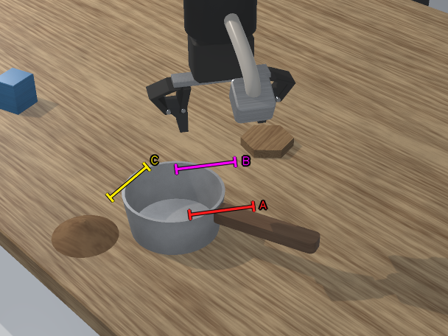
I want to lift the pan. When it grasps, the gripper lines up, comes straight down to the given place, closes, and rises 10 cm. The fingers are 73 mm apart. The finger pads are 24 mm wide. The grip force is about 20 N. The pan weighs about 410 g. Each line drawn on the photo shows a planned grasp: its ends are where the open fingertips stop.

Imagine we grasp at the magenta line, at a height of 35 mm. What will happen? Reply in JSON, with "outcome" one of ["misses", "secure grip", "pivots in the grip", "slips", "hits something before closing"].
{"outcome": "hits something before closing"}
